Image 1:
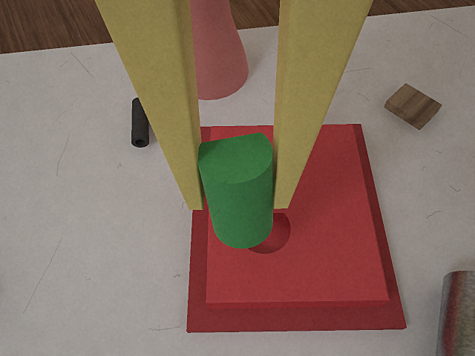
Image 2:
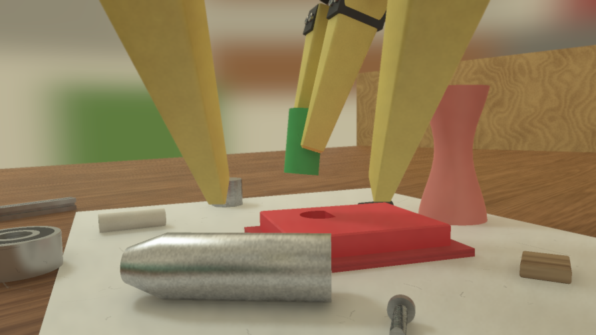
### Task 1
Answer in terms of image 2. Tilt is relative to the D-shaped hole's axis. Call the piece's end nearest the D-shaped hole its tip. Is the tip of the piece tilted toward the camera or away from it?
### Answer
toward

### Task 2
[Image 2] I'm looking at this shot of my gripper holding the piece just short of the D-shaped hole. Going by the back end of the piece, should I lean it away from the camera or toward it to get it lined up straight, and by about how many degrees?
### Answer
Toward the camera, 6°

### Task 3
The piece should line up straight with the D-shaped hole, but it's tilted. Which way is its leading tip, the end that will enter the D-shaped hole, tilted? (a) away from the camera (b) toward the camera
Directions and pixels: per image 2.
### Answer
b

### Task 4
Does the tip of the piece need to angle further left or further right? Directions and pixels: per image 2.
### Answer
Further right

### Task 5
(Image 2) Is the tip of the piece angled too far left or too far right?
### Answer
Too far left

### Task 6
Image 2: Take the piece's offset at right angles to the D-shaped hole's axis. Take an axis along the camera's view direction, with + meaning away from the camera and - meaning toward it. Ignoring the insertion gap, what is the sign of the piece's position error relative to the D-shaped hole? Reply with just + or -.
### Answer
+

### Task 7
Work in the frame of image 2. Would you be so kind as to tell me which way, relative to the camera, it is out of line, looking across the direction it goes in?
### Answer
Away from the camera

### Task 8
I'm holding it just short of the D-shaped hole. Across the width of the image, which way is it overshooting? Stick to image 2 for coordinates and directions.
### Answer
To the left.

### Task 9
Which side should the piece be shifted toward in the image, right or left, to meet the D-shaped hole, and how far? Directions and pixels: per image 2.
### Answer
Right, 10.0 mm
